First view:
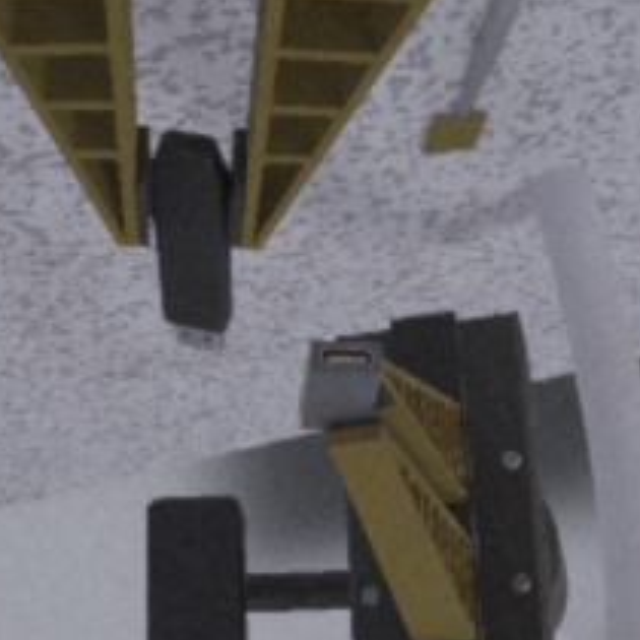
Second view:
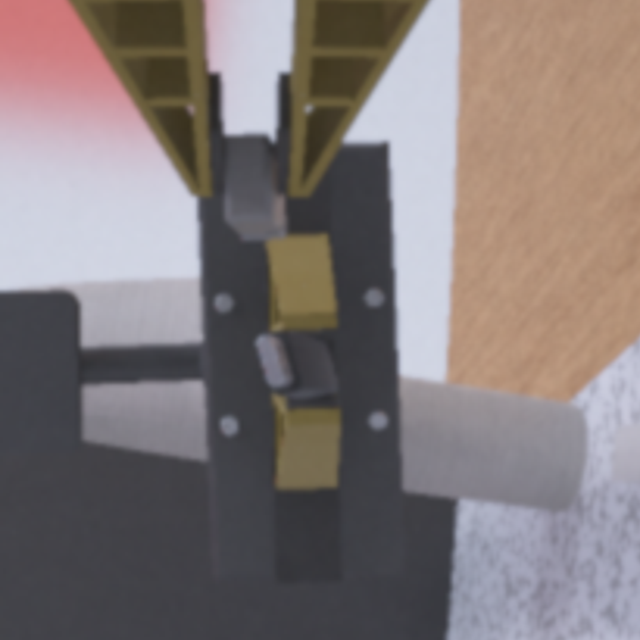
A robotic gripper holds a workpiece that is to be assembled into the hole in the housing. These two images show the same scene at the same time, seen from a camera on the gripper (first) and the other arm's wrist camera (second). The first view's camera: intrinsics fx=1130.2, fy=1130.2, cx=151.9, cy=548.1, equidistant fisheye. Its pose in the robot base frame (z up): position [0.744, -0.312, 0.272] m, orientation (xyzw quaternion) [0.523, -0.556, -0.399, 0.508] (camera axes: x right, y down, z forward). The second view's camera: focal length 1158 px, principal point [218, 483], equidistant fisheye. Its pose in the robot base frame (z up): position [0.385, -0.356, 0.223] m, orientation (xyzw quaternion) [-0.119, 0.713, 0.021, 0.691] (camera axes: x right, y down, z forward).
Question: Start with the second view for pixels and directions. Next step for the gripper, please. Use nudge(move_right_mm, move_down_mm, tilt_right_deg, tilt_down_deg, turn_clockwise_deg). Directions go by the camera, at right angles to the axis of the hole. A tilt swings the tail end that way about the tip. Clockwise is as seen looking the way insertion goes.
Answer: nudge(-0.7, -25.0, -9, -2, -15)
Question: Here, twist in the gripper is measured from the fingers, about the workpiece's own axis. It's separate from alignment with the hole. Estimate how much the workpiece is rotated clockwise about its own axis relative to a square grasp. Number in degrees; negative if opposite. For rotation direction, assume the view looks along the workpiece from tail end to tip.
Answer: 15
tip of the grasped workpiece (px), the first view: [199, 343]
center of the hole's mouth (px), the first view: [346, 356]
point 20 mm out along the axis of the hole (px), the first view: [361, 296]
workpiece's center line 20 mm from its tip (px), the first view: [194, 263]
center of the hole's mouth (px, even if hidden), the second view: [263, 201]
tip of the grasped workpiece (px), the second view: [269, 360]
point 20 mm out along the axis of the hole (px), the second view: [273, 217]
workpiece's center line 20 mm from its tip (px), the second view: [297, 365]
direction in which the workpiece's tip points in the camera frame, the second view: [-0.28, 0.06, -0.96]
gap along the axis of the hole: 3.9 mm
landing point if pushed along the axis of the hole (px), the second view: [267, 360]
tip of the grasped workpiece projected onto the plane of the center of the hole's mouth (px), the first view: [199, 354]
